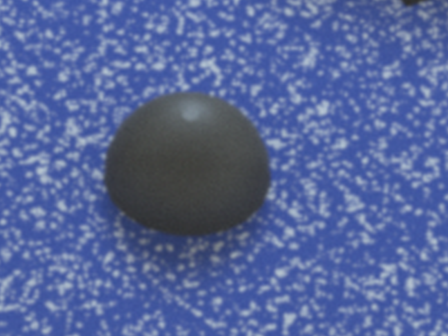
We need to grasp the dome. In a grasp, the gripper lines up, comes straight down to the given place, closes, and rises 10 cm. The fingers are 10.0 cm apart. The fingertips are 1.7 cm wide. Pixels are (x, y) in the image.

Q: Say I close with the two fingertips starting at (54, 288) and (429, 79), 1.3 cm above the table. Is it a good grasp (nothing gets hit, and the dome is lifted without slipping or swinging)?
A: No
